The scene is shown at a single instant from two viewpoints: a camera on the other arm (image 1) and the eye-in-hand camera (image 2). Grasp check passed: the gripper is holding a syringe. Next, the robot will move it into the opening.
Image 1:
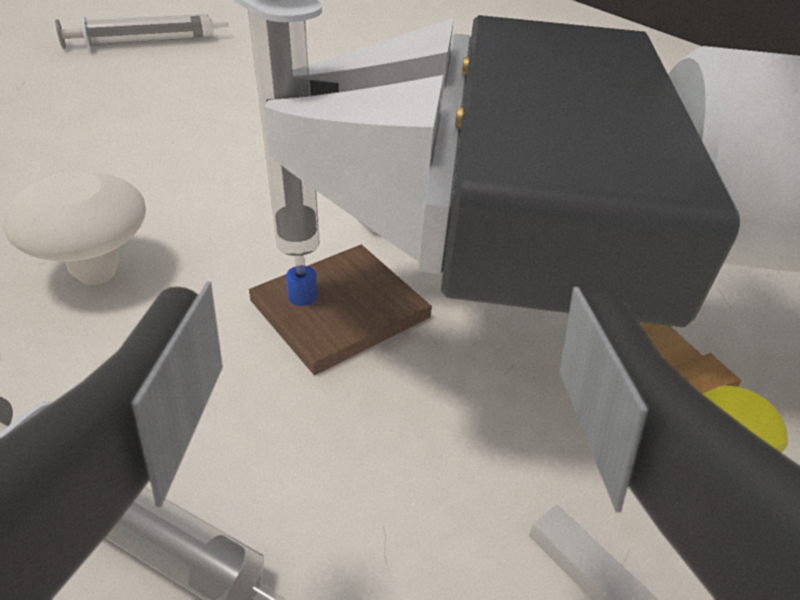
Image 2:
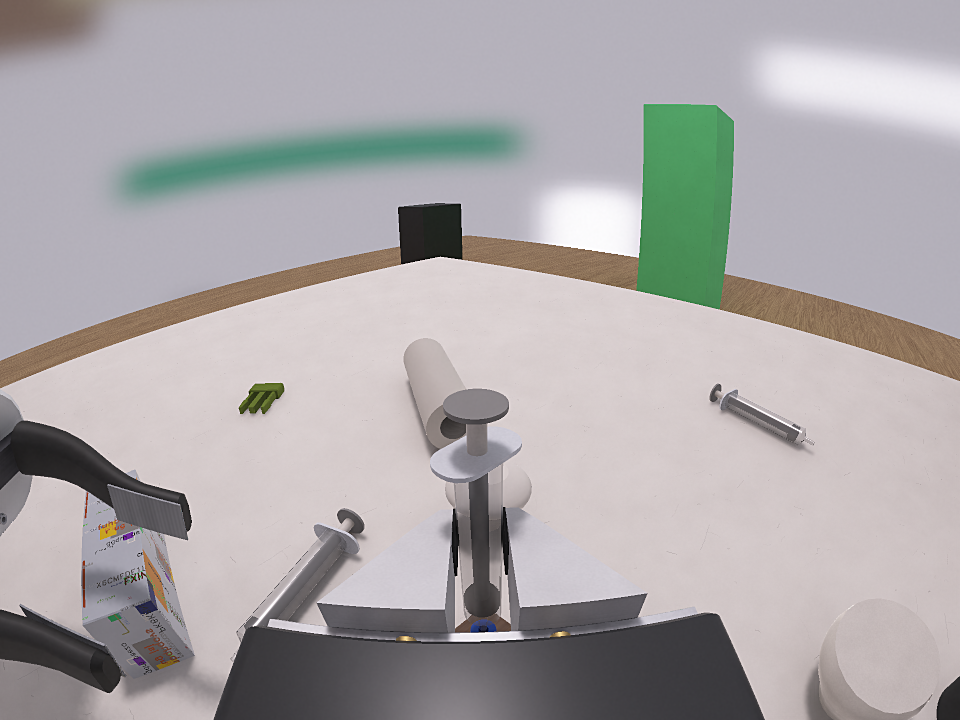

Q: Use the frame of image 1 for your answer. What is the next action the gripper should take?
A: It's lined up and straight, so push it straight in.
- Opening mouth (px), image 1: x=301, y=274
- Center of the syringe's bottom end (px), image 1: x=300, y=271
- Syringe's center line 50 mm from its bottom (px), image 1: x=288, y=139
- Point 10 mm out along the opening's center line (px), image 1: x=299, y=251
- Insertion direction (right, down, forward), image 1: [-0.06, 0.75, 0.66]
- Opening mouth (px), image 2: x=483, y=629
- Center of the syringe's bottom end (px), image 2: x=483, y=627
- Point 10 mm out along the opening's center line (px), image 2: x=483, y=616
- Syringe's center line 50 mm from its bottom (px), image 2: x=480, y=546
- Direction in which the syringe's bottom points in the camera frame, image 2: [0.02, 0.92, 0.38]
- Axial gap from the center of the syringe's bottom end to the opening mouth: 1.4 mm
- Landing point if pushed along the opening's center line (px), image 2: x=483, y=629
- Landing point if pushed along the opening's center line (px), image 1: x=300, y=274
